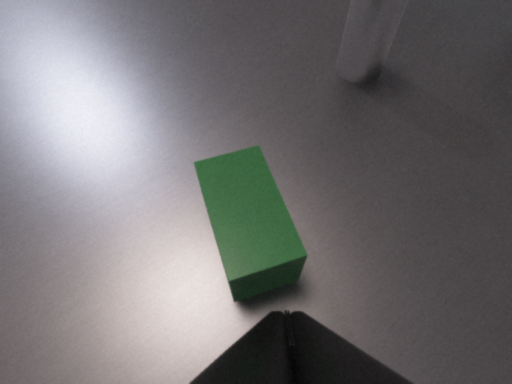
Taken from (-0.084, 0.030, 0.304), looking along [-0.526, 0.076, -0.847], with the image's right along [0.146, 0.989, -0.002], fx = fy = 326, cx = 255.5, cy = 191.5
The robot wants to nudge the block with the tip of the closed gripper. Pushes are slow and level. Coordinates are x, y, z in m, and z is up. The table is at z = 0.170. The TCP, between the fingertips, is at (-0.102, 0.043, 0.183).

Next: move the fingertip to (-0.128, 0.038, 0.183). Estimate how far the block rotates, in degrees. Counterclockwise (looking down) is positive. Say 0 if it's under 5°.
0

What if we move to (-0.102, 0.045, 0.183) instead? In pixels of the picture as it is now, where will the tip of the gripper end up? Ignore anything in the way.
(291, 330)
